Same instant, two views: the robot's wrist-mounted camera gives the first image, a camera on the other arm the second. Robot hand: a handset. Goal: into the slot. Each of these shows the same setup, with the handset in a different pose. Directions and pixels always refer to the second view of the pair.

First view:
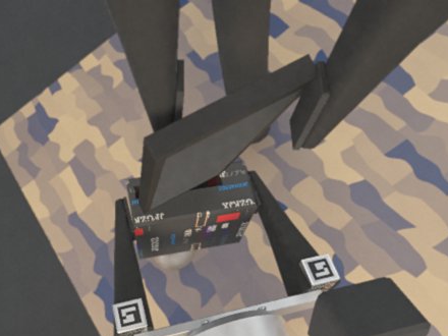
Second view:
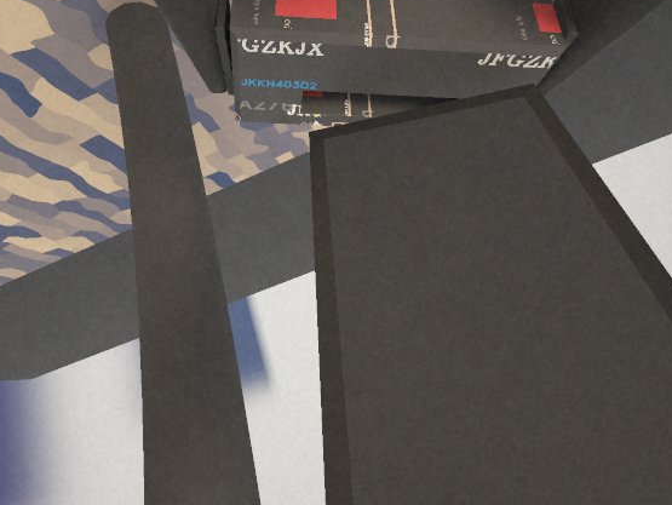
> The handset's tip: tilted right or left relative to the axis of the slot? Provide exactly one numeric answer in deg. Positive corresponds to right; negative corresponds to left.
-5.9
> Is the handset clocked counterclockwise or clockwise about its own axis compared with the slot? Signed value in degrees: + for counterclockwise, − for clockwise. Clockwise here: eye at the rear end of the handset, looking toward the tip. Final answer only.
18.6
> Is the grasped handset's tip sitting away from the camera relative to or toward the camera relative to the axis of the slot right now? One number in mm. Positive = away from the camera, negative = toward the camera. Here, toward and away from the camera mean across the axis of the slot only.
-7.1
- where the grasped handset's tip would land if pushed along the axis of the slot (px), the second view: [413, 89]
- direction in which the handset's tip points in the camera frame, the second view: [0.00, -0.71, 0.71]

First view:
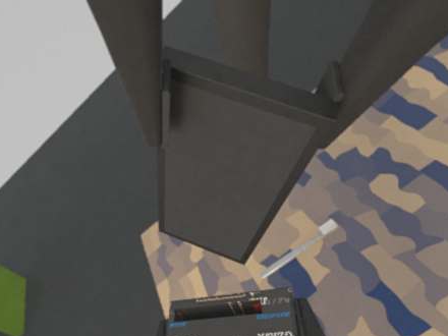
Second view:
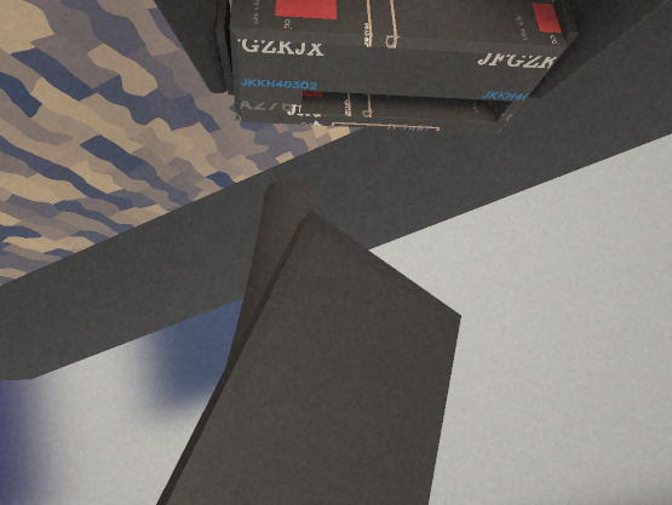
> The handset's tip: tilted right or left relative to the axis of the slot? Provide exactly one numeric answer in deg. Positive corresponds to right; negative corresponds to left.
16.9
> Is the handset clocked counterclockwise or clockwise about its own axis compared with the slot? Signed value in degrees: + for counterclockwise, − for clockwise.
-22.2
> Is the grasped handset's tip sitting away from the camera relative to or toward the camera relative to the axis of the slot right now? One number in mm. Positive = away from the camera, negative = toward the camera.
26.7
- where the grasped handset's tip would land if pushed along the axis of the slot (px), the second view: [372, 159]
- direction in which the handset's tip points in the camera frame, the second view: [0.37, -0.69, 0.62]
